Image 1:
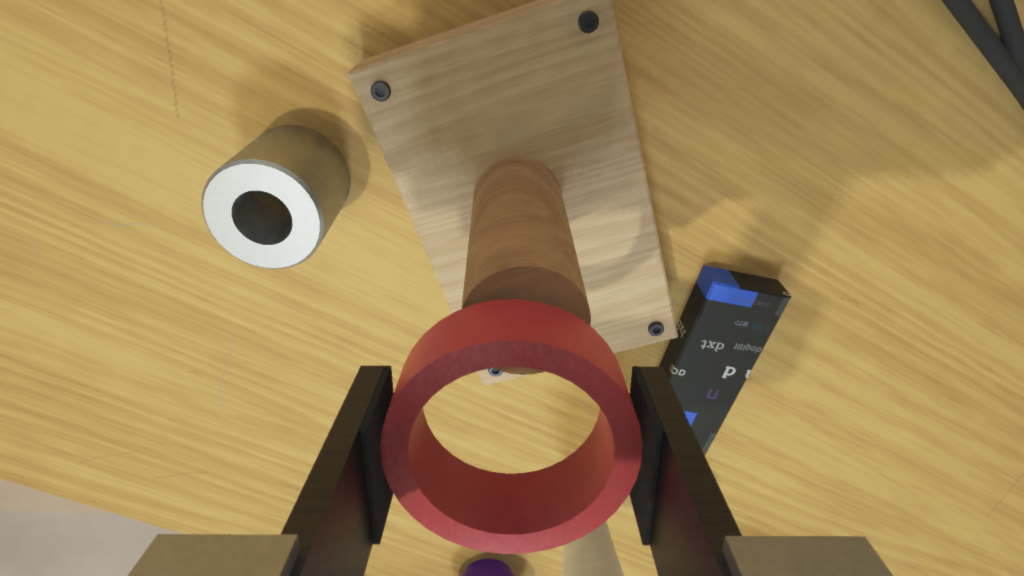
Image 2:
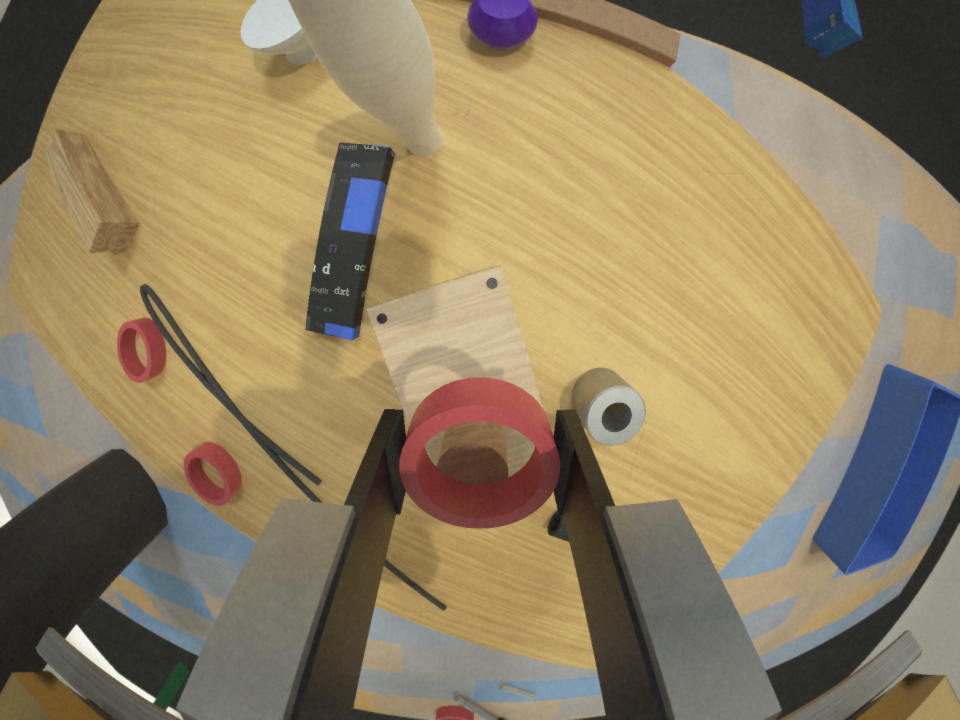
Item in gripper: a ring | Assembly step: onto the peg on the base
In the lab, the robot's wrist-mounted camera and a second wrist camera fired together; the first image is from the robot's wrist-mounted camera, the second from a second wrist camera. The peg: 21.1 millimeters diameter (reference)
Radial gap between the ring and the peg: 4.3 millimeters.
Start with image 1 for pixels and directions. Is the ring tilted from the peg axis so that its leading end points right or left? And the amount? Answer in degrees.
right, 1 deg

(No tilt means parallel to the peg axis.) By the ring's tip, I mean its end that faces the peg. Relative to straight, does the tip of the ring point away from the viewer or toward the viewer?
away

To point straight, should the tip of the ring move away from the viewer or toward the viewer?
toward

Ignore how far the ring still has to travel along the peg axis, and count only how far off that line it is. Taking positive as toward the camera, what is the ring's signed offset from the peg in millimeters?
-12.9 mm

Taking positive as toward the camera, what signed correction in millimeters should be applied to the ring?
+12.9 mm

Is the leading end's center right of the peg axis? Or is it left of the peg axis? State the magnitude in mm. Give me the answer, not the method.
left, 2.8 mm

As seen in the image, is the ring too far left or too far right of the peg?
Too far left
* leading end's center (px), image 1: (511, 402)
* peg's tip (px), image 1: (525, 323)
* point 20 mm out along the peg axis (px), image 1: (531, 409)
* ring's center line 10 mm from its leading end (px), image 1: (511, 439)
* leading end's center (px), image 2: (479, 441)
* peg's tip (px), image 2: (472, 475)
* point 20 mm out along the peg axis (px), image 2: (468, 517)
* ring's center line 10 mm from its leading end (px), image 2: (479, 465)
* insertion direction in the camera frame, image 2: [0.02, -0.25, 0.97]
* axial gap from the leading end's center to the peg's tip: 4.0 mm
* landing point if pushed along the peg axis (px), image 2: (480, 434)
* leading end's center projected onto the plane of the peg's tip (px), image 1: (511, 386)
